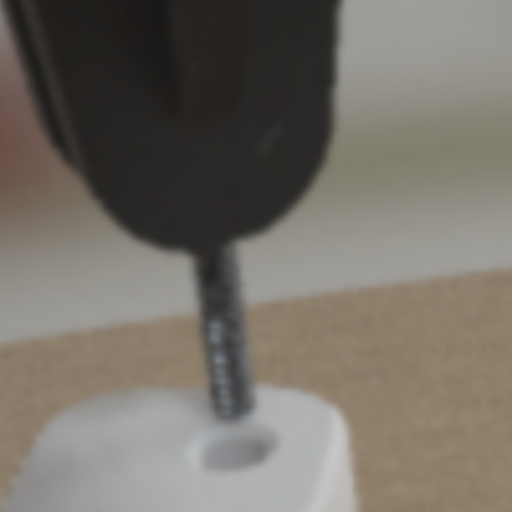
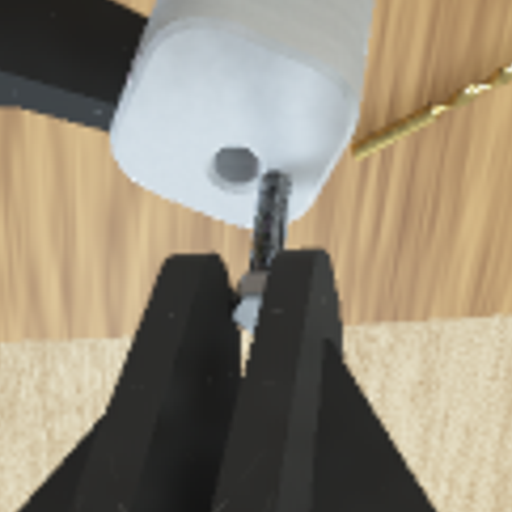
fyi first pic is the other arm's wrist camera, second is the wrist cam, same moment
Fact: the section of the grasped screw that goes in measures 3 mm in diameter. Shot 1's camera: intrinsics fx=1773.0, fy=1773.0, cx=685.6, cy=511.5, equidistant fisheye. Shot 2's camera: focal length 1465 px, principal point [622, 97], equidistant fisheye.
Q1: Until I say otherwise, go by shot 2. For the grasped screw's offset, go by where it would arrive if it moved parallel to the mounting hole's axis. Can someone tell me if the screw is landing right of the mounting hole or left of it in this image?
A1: It's landing right of it.

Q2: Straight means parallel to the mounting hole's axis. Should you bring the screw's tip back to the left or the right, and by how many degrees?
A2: The right, 2.8°

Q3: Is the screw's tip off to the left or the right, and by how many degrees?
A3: The left, 2.8°
